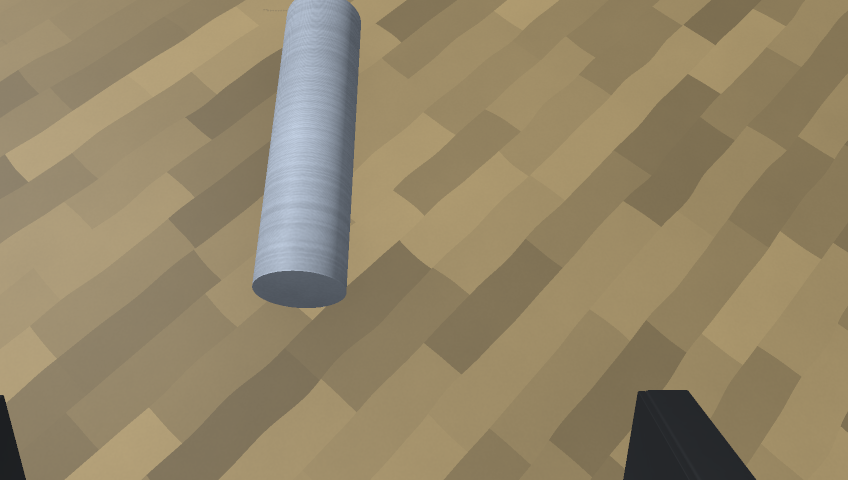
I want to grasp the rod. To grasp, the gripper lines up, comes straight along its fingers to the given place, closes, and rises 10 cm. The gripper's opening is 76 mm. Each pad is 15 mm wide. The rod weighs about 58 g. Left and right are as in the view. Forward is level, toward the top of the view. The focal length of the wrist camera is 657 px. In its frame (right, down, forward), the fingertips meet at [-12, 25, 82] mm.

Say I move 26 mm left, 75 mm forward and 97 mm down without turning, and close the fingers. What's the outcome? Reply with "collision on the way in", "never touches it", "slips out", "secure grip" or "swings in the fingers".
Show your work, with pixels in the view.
Open fingertips: [163, 253] and [412, 254]
Their height above the table: 11 mm
Way in: clear.
The fingers overlap it by 21 mm from their tips.
Width at the pads: 27 mm
Once gripped, the pads press on it head-on.
Weight: about 58 g
Center of mass: [313, 140]
The pads can hold that.
Answer: secure grip

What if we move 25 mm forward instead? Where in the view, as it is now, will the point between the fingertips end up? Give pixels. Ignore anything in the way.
[341, 264]

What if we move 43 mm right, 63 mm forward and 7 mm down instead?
[591, 97]

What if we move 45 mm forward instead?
[347, 147]

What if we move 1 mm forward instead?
[329, 434]

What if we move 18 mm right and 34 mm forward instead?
[462, 213]
